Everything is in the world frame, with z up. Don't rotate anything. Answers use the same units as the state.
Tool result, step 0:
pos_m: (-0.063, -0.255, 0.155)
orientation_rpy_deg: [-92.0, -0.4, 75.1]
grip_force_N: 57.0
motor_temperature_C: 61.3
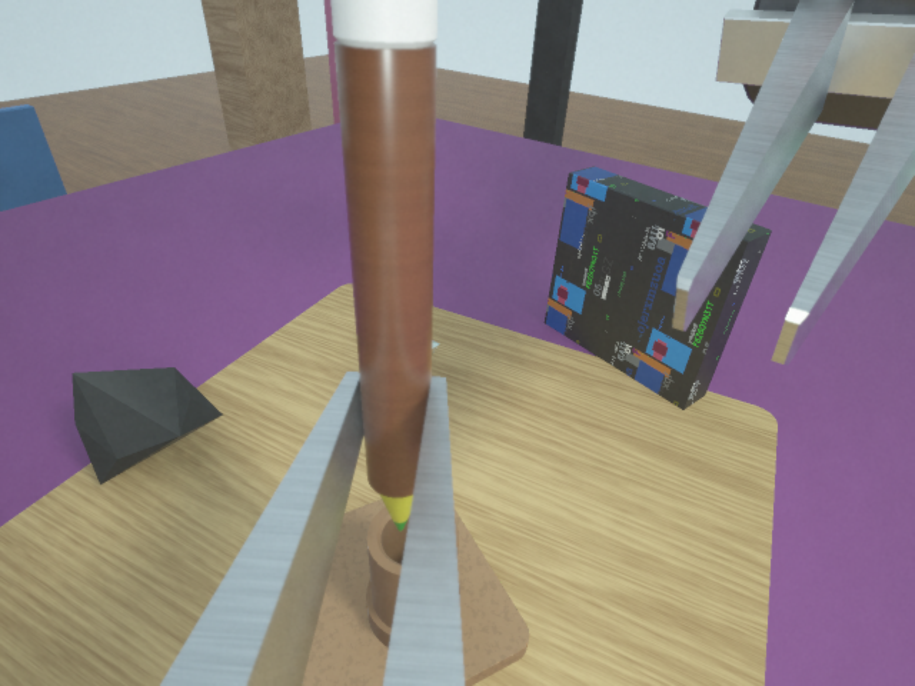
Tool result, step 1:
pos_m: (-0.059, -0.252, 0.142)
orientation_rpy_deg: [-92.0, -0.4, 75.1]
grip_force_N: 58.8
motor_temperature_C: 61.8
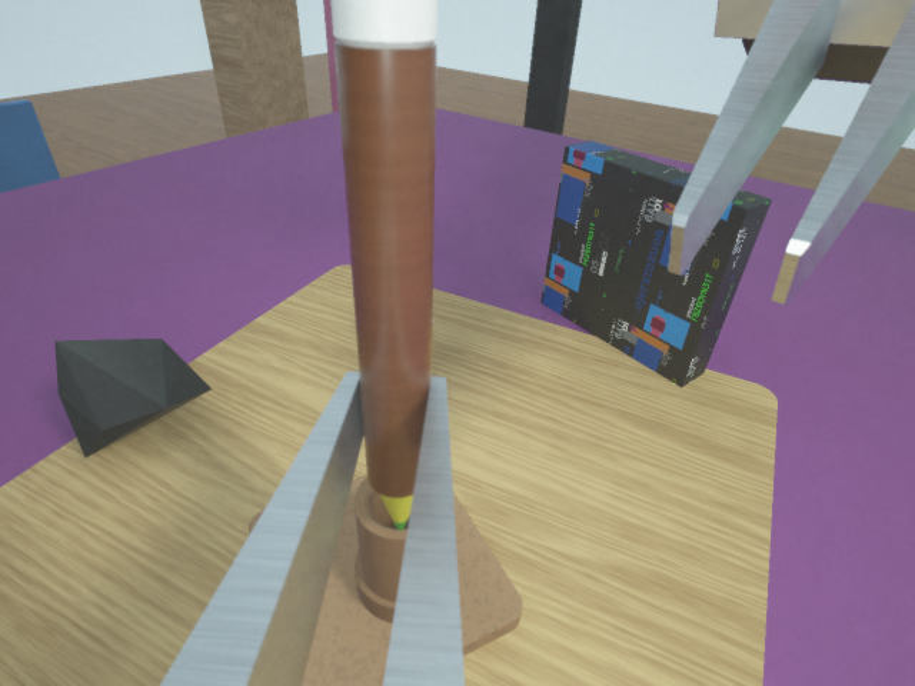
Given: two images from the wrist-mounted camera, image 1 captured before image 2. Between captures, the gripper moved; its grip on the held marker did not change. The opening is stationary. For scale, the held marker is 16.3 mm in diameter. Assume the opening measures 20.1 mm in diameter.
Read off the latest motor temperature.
61.8 C
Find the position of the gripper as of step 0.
(-0.063, -0.255, 0.155)
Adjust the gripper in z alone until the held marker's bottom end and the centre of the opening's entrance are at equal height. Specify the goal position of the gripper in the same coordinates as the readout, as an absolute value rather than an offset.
(-0.059, -0.252, 0.140)
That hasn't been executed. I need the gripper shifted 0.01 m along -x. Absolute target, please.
(-0.069, -0.252, 0.142)
